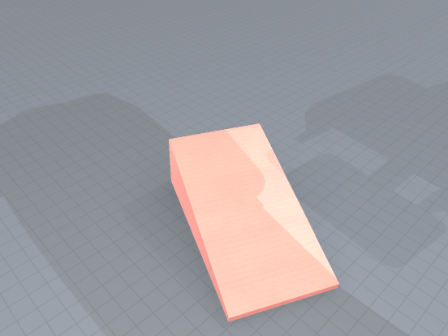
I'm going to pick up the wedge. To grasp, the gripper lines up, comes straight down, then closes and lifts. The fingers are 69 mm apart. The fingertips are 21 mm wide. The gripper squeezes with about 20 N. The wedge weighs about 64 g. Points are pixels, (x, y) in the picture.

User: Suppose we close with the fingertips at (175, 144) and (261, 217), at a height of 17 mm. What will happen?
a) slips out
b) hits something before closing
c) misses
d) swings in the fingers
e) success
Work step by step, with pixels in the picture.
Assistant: Way in: clear.
The fingers overlap it by 12 mm from their tips.
They meet a corner or a slope.
That's too steep for friction to hold.
Answer: a
